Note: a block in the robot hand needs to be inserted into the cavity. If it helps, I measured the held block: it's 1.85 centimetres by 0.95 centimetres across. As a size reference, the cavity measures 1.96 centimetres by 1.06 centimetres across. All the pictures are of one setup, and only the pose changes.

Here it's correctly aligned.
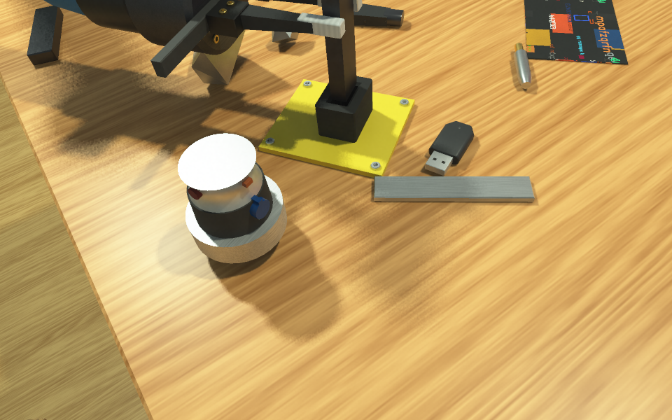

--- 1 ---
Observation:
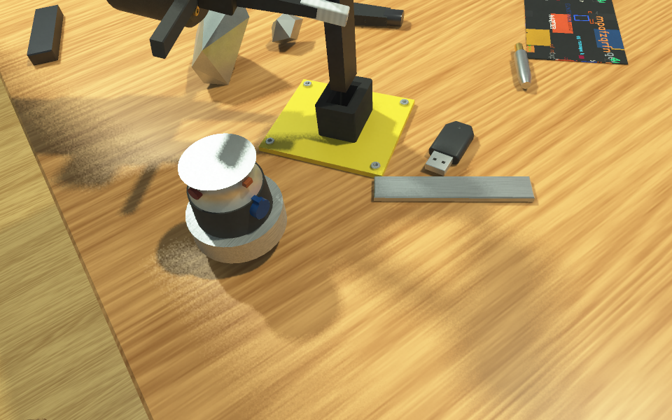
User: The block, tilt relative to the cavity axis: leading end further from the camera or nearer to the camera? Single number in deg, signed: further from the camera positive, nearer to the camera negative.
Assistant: 0
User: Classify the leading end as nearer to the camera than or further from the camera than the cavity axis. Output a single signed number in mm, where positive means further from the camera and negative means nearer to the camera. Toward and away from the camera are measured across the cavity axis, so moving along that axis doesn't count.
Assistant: 0.3
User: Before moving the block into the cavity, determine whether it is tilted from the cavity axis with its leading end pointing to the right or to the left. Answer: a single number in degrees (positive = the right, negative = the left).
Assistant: 0
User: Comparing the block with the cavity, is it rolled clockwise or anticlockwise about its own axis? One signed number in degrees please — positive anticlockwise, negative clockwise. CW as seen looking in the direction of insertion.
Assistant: 0
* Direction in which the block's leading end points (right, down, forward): [0.07, 0.62, 0.78]
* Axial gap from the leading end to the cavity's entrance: 6.7 mm

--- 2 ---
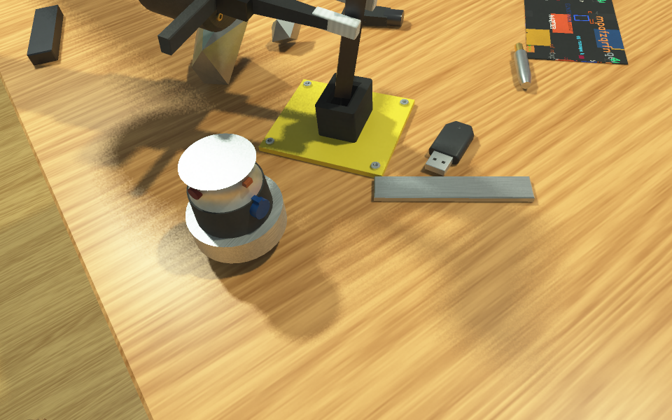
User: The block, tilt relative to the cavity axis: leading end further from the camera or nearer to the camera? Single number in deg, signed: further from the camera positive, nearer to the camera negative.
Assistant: 4
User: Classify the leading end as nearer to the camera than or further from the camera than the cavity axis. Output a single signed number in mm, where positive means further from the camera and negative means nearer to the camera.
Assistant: -0.2
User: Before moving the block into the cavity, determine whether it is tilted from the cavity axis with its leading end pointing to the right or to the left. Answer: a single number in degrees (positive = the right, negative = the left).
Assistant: -10
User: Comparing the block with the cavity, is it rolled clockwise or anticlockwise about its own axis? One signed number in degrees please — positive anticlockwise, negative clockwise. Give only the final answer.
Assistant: 18
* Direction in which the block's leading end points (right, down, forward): [-0.10, 0.57, 0.81]
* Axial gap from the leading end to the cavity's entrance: 3.2 mm
